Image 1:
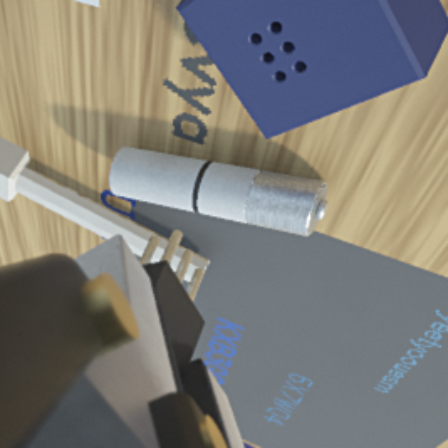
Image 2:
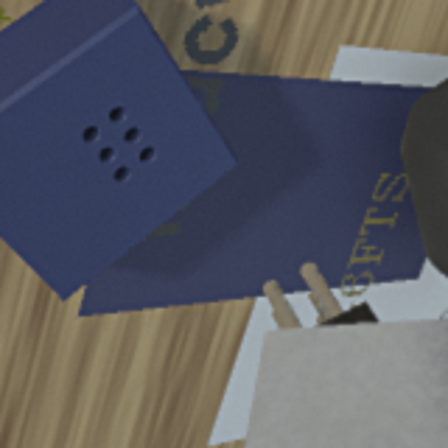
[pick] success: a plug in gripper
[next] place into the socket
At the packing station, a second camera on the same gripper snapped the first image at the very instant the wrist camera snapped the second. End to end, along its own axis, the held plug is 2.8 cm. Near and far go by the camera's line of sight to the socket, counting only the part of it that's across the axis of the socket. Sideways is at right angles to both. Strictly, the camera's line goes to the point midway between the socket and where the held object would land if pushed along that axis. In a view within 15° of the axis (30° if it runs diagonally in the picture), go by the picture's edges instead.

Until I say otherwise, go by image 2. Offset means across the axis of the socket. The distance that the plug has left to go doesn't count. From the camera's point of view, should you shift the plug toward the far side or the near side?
The far side
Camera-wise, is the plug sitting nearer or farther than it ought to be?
nearer
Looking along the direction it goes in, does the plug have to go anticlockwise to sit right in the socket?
Yes
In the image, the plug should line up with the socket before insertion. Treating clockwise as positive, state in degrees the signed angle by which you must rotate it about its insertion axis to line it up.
-10.2°
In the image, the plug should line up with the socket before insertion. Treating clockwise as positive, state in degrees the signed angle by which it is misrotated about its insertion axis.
+10.2°
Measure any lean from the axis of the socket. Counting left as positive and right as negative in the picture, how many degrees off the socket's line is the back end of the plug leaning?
10.5°
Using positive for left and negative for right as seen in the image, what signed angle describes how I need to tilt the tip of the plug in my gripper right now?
10.5°
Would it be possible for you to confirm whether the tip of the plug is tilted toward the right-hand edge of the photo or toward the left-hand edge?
It is tilted toward the right-hand edge.
